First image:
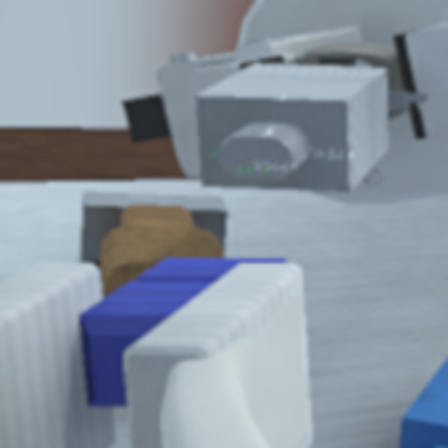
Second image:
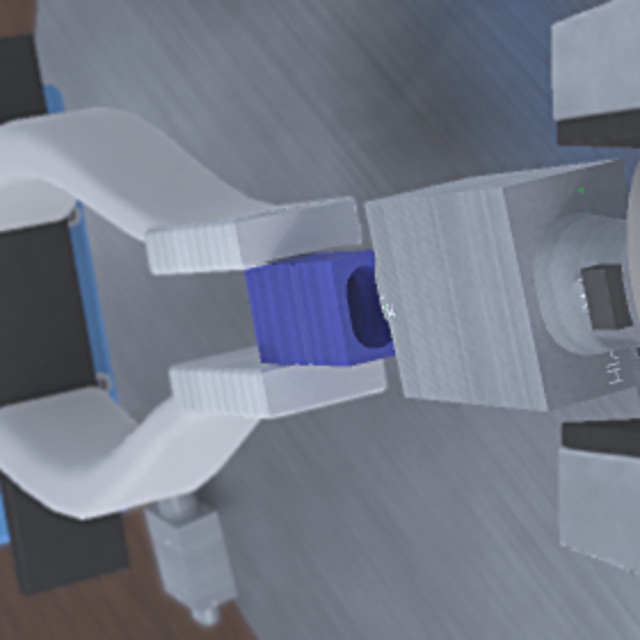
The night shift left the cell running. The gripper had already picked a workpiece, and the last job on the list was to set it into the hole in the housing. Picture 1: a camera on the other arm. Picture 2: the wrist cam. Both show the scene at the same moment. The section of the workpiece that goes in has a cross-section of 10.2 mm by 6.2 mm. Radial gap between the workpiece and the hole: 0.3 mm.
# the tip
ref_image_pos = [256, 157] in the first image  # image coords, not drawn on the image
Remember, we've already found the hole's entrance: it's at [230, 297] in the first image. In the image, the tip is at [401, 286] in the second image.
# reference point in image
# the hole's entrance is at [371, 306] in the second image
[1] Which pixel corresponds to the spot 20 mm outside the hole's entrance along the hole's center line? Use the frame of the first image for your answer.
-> [278, 257]
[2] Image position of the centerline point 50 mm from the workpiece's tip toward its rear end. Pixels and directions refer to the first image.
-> [342, 90]
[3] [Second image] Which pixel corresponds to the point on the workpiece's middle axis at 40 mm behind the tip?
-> [611, 283]
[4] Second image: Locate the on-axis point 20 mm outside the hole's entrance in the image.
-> [461, 304]
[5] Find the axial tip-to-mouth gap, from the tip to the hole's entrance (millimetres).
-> 27 mm
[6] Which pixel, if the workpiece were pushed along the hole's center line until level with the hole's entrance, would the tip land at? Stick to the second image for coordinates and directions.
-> [283, 291]
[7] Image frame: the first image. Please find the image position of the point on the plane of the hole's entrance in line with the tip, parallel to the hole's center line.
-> [184, 195]
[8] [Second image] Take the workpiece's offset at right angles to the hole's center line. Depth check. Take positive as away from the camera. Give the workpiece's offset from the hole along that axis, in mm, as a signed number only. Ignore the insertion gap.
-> -13
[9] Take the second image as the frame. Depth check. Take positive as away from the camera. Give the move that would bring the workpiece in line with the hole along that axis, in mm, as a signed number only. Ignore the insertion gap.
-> +13
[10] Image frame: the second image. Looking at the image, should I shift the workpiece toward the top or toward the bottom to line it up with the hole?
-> Shift it toward the bottom of the image.
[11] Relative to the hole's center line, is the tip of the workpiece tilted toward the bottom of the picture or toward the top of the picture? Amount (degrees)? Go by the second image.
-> Up, 1°
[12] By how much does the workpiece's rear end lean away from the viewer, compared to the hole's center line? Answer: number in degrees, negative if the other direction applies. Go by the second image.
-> -4
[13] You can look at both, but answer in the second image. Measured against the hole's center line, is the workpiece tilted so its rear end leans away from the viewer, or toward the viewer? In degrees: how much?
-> Toward, 4°
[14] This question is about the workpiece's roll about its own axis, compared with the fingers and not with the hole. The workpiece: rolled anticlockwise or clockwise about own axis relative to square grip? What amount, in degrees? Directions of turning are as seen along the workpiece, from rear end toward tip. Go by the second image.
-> Anticlockwise, 12°
